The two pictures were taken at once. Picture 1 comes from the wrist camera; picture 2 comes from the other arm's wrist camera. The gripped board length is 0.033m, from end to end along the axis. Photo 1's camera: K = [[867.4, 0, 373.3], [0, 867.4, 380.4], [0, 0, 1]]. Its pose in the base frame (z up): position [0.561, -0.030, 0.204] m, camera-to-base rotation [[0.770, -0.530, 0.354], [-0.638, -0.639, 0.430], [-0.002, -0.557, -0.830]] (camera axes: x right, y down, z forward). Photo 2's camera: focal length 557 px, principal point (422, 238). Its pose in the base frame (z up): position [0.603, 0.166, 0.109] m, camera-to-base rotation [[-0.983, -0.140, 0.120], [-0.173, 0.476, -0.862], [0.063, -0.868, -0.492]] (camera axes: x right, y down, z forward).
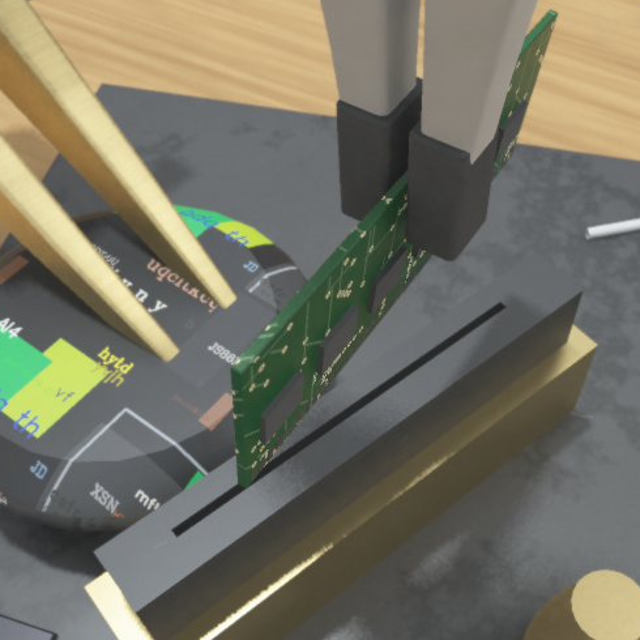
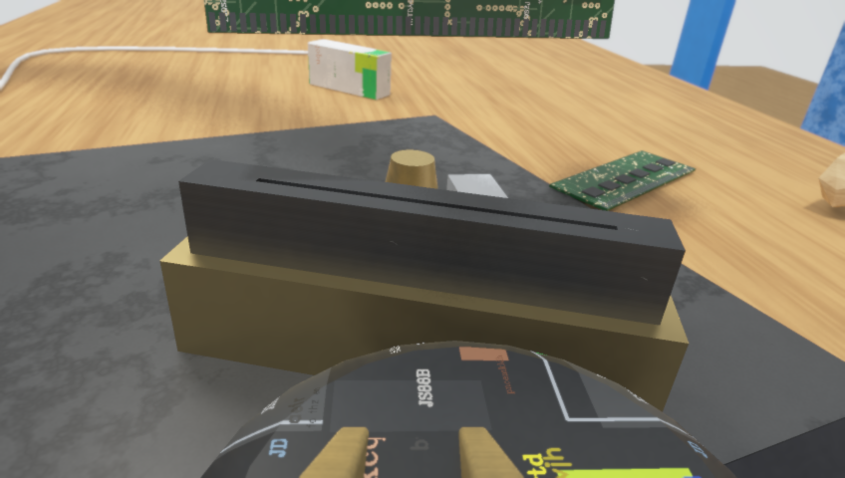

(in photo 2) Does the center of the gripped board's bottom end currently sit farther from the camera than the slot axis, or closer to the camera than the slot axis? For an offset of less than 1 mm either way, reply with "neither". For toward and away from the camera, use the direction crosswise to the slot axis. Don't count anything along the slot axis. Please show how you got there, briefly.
Photo 2: leading end at (418, 36), slot at (430, 202)
Photo 1: leading end at (394, 297), slot at (352, 409)
Let g be the gap along the axis, d the offset away from photo 2's camera, and s the offset to the right in photo 2
s ≈ -5.1 mm
In photo 2 it looks 35.8 mm out along the axis: 0.9 g + 0.43 d + 0.01 s = 35.8
In photo 1 it looks 19.0 mm out along the axis: 0.53 g - 0.59 d - 0.6 s = 19.0
Solving: g = 36.9 mm, d = 6.1 mm
Final answer: farther

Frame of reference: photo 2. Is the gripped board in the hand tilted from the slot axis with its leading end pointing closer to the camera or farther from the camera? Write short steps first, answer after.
If it were straight, the gripped board would be seen about 80° from end-on
It's seen about 87° from end-on
Its tail end leans 87 - 80 = 7° farther from the camera, so its leading end points closer to the camera
Final answer: closer

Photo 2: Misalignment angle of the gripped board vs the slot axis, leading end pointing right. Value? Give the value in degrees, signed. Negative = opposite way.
2

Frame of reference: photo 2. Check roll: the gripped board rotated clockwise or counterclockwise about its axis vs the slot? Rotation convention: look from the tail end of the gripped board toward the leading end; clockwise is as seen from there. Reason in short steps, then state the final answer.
Across its leading end, its midline runs from (219, 33) to (599, 39)
Matched to the slot, that would run from (239, 29) to (617, 43)
So it's rolled about 18° counterclockwise
Final answer: counterclockwise
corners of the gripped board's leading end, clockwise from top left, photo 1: (499, 159), (506, 163), (254, 478), (246, 473)
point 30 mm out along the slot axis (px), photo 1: (349, 320)
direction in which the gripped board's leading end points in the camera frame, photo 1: [-0.11, 0.52, 0.85]
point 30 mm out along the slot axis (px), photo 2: (439, 76)
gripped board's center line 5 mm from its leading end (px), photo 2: (419, 11)
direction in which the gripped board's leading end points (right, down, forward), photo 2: [-0.02, 0.92, 0.40]
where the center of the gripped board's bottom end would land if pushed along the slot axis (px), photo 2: (409, 191)
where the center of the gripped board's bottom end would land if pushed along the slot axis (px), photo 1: (390, 410)

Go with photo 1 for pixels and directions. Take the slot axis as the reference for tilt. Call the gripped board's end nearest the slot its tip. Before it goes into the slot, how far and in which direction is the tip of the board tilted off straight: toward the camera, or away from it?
2° away from the camera

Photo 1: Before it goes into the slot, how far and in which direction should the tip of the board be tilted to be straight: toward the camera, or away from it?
2° toward the camera
